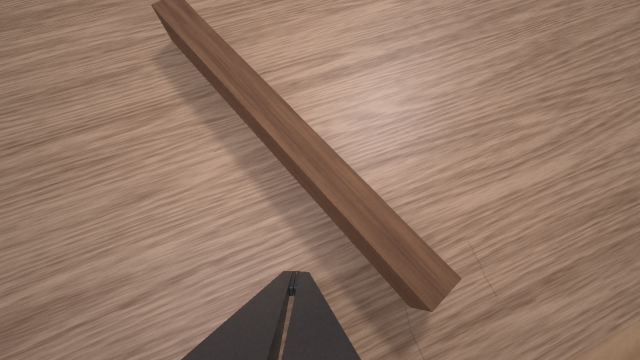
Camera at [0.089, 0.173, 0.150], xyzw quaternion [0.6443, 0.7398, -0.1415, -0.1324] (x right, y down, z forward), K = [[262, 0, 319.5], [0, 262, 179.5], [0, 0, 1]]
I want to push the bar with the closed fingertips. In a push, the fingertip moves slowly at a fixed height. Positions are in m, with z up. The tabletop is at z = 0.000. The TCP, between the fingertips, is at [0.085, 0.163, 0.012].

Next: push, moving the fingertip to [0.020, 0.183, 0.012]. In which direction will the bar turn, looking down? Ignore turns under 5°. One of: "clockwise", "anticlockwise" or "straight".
anticlockwise

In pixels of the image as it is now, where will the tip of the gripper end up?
[349, 163]

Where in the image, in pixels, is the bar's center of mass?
[275, 126]

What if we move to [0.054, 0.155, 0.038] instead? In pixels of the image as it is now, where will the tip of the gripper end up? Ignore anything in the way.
[287, 198]

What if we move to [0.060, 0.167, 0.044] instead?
[311, 210]
